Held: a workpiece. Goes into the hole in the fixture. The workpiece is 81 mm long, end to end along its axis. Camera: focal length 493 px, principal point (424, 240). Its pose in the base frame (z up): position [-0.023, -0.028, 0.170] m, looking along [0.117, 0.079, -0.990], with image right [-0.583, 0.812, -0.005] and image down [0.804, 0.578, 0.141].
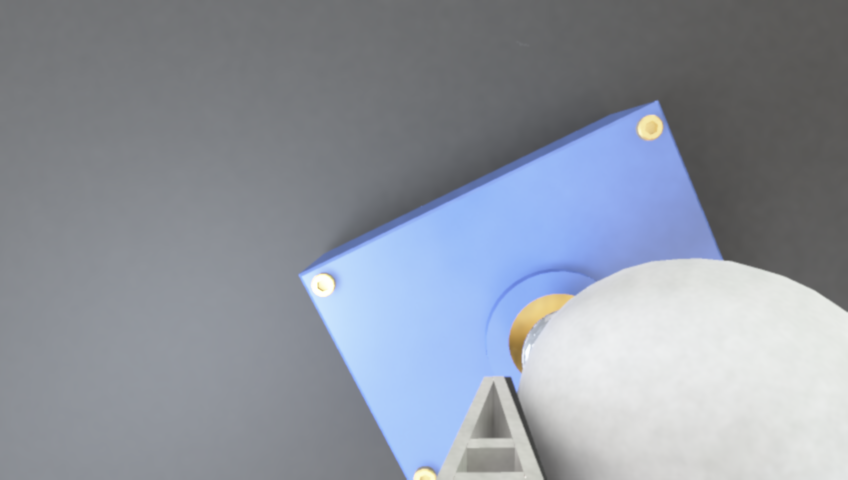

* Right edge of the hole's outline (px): (606, 341)
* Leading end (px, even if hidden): (570, 357)
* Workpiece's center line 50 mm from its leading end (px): (671, 421)
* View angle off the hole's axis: 24 degrees
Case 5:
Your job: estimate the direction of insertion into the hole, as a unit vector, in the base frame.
[0.00, 0.00, -1.00]
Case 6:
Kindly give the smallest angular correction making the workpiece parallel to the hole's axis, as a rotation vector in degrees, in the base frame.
[-6, 9, 0]
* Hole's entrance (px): (557, 341)
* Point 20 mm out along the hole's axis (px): (579, 370)
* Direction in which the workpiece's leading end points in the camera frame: [-0.01, 0.05, 1.00]
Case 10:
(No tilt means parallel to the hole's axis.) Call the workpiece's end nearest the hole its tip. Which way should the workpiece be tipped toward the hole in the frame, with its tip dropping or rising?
rising
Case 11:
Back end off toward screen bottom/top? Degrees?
Toward screen top, 11°
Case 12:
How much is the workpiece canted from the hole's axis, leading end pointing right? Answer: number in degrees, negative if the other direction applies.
-1
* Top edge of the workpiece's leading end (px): (569, 311)
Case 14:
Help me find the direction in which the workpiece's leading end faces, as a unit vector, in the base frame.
[0.16, 0.10, -0.98]
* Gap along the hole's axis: 12.1 mm
